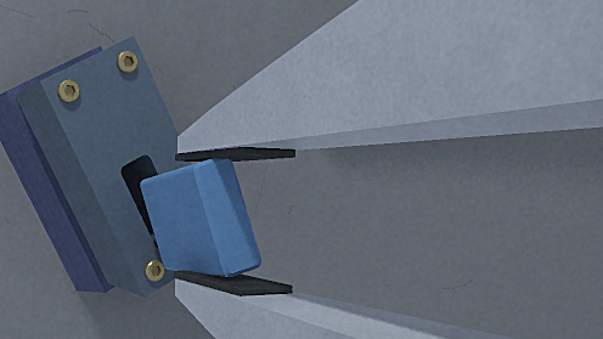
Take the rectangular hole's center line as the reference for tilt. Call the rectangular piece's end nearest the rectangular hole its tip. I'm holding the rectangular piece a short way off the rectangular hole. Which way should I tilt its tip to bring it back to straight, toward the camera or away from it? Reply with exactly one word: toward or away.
toward
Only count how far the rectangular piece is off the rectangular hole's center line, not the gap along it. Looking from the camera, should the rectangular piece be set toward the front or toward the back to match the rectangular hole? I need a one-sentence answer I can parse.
It should be set toward the front.
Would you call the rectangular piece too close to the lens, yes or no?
No
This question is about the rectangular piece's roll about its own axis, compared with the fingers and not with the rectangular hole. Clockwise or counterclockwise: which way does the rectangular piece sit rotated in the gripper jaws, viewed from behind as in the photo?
Counterclockwise
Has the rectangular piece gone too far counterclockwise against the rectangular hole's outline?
No
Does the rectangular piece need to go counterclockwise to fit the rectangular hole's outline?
Yes
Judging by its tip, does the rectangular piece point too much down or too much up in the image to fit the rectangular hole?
down
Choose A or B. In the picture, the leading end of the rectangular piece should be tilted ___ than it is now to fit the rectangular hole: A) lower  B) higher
B
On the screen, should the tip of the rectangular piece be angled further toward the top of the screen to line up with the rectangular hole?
Yes
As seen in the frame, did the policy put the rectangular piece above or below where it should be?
Below
